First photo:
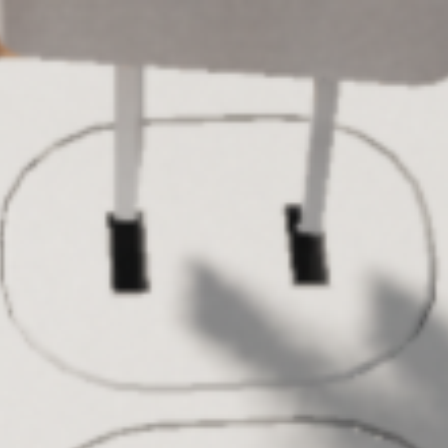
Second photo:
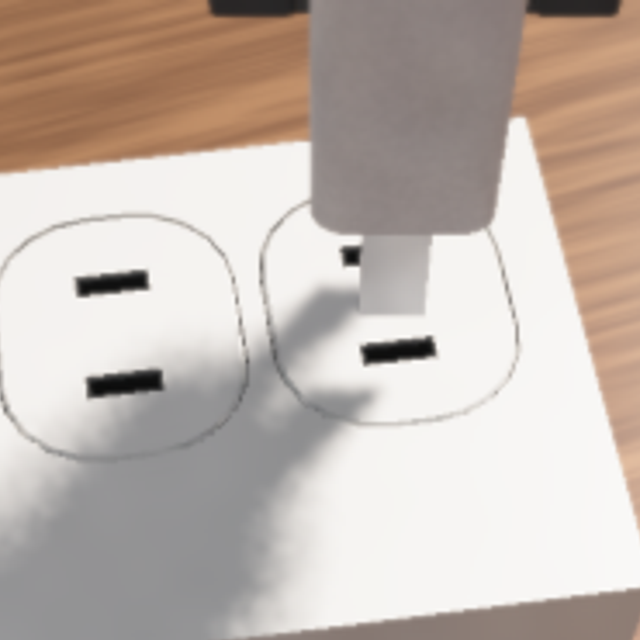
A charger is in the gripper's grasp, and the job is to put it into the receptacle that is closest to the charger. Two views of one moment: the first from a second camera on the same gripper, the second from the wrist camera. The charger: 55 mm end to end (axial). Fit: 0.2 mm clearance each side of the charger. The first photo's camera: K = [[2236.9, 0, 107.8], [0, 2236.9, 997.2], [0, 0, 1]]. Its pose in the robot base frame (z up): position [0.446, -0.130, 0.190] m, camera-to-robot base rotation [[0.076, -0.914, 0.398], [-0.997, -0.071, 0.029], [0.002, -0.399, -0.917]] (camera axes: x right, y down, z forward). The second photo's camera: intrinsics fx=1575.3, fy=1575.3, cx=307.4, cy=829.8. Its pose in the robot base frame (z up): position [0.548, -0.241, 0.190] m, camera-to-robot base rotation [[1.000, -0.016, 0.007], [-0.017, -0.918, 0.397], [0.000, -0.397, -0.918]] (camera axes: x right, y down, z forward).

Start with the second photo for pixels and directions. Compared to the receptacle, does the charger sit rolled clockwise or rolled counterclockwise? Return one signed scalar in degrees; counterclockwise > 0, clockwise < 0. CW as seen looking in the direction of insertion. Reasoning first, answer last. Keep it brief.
Across its tip, its midline runs from x=357, y=262 to x=422, y=262
Matched to the receptacle, that would run from x=358, y=266 to x=421, y=258
So it's rolled about 8° clockwise
So: -8
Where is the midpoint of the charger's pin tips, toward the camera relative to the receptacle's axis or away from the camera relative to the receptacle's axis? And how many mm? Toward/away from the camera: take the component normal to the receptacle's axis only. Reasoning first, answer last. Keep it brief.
The second photo: tip at x=389, y=262, receptacle at x=387, y=301
The first photo: tip at x=220, y=194, receptacle at x=217, y=248
Let g be the gap along the axis, d the offset away from the second photo's camera, and s the offset to the right in the second photo
s ≈ 0.0 mm
In the second photo it looks 3.6 mm out along the axis: 0.67 g + 0.74 d = 3.6
In the first photo it looks 0.0 mm across the axis (right is positive): -1.0 d + 0.09 s = 0.0
Solving: g = 5.4 mm, d = 0.0 mm
So: 0.0 mm
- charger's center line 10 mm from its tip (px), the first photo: x=228, y=81
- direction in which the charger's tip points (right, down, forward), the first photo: [0.00, 0.40, 0.92]
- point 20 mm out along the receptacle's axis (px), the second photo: x=398, y=142
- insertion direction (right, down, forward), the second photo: [0.00, 0.40, 0.92]
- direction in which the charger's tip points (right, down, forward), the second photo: [0.00, 0.40, 0.92]
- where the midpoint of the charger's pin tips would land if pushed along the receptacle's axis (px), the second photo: x=387, y=301
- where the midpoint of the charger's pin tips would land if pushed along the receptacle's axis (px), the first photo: x=217, y=249
